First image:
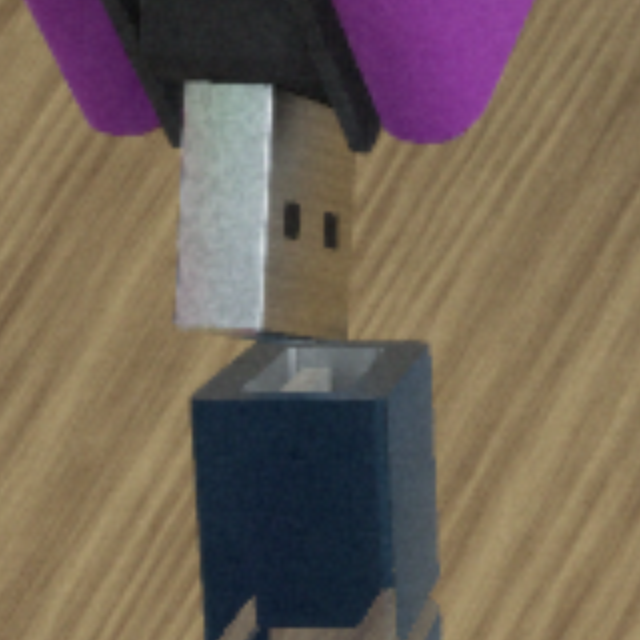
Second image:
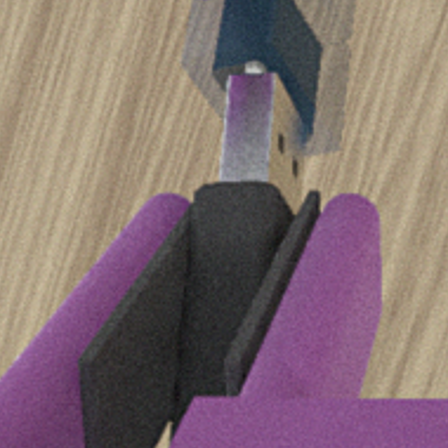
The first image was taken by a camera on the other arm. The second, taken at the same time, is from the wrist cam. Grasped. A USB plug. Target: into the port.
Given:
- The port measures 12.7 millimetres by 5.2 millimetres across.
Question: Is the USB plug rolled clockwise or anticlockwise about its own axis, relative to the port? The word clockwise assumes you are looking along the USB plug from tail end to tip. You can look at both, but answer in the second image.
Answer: clockwise
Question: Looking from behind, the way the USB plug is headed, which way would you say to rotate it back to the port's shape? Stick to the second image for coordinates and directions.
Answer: Counterclockwise.
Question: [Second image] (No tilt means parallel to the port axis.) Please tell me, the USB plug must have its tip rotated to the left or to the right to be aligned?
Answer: To the right.
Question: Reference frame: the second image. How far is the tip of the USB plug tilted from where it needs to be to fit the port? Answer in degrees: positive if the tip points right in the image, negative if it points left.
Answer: -3°
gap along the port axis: 2.0 mm
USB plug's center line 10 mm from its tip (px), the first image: (272, 136)
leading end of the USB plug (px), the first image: (263, 338)
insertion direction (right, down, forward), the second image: [0.02, -0.80, 0.60]
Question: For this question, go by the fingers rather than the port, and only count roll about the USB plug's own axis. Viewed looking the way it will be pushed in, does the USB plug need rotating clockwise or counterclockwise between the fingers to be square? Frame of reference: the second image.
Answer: clockwise
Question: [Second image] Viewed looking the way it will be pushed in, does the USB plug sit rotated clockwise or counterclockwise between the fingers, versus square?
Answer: counterclockwise
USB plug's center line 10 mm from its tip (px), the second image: (261, 199)
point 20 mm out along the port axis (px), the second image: (238, 281)
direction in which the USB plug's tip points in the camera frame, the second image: [0.01, -0.91, 0.42]
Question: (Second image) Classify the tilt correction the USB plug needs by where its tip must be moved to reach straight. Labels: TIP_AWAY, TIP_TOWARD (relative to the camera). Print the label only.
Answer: TIP_AWAY
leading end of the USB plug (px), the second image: (268, 102)
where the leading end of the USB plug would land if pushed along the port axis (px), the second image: (271, 86)
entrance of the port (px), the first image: (316, 368)
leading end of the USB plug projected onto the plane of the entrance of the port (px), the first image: (265, 377)
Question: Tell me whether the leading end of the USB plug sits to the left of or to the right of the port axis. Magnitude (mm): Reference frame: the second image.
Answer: right, 0.5 mm
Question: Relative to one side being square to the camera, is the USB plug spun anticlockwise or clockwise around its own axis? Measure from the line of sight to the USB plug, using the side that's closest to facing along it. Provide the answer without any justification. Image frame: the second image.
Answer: anticlockwise
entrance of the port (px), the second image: (263, 107)
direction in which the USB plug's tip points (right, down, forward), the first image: [-0.06, 1.00, 0.07]
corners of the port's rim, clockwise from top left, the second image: (208, 71), (259, 60), (314, 141), (266, 150)
